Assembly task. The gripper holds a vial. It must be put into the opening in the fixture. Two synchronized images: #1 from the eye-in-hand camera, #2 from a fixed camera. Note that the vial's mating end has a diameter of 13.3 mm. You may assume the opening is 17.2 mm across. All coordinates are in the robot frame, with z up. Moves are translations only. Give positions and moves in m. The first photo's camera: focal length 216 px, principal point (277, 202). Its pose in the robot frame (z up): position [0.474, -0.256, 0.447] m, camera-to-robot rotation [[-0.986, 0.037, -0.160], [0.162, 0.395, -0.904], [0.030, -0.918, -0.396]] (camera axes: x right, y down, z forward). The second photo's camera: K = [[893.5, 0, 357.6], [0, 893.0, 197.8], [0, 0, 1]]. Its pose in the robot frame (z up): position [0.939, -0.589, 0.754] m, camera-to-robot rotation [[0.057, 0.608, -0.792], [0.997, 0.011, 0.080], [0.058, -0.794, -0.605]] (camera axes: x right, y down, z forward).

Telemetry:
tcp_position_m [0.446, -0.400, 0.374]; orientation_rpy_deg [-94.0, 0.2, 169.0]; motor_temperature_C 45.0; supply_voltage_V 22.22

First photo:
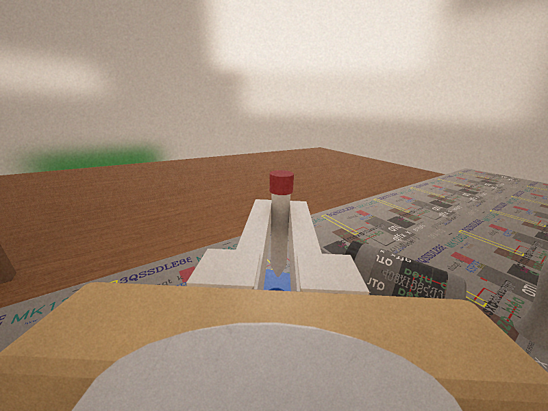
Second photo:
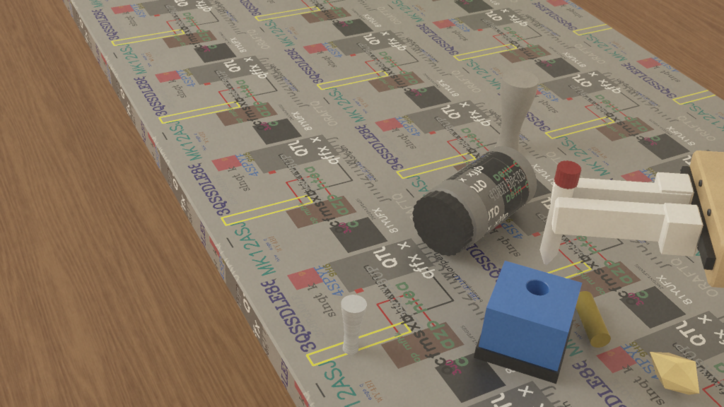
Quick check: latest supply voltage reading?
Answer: 22.22 V
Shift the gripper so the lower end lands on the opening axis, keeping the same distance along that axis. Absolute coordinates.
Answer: [0.446, -0.402, 0.374]
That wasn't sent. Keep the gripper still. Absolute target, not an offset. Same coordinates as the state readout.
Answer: [0.446, -0.400, 0.374]
